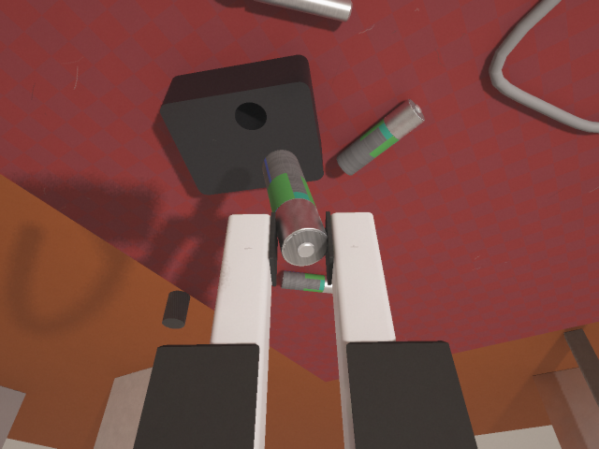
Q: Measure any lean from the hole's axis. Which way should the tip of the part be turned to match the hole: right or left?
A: Right
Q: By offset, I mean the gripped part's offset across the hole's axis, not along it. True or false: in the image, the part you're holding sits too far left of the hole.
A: False
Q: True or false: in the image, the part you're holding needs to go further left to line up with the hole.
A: True
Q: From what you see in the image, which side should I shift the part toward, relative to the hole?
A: The left
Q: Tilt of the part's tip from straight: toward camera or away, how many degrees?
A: Away, 13°
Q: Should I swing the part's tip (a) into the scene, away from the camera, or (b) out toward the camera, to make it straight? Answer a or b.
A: b
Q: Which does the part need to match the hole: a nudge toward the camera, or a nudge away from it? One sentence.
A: It needs a nudge away from the camera.
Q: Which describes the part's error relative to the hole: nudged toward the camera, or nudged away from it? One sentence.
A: It's nudged toward the camera.
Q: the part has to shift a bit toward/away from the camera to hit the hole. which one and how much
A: away, 5 mm
